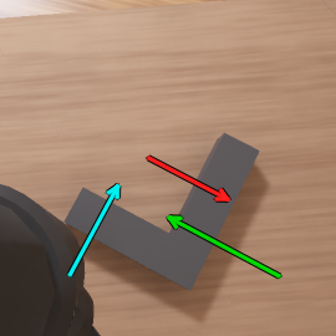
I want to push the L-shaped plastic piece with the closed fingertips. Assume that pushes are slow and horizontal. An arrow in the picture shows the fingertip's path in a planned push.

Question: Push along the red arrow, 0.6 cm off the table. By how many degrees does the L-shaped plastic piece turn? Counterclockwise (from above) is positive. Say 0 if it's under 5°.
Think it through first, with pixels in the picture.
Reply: The push goes from [148, 158] to [227, 199].
In the picture, it goes mostly right.
The center of mass is at [170, 217].
The push's line passes above the center of mass.
Pushing right, above the center of mass, turns it clockwise.
Answer: -32
